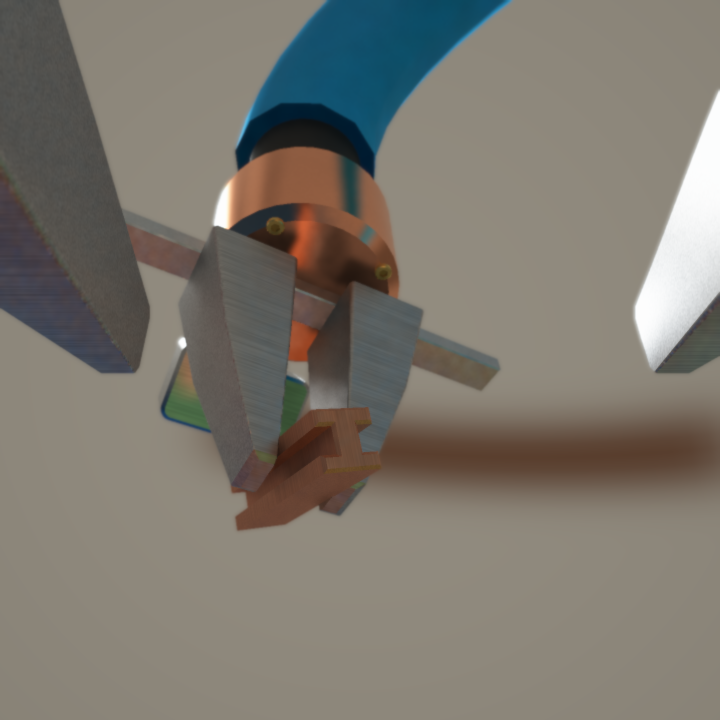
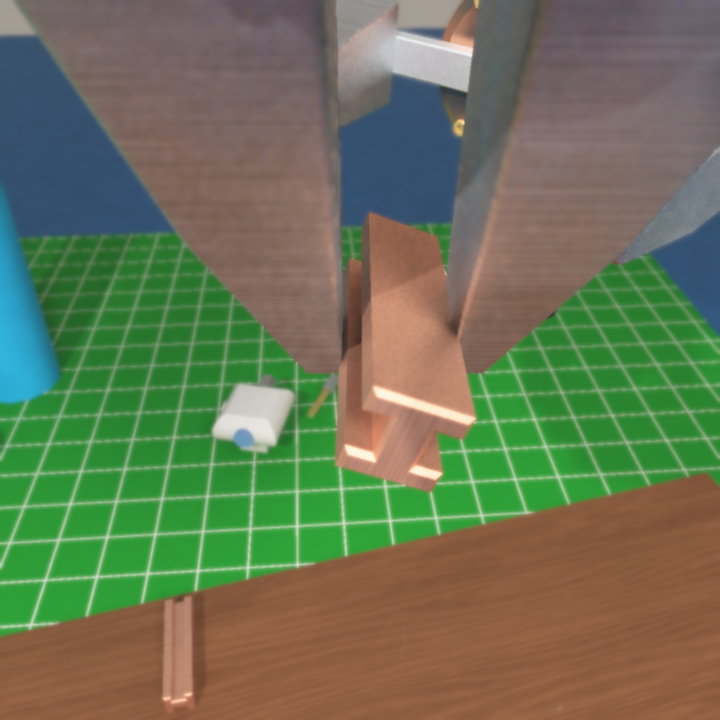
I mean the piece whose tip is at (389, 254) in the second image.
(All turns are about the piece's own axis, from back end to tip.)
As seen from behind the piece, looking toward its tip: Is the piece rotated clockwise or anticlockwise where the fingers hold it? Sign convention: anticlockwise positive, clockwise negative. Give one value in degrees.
-21
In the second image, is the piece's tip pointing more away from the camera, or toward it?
away
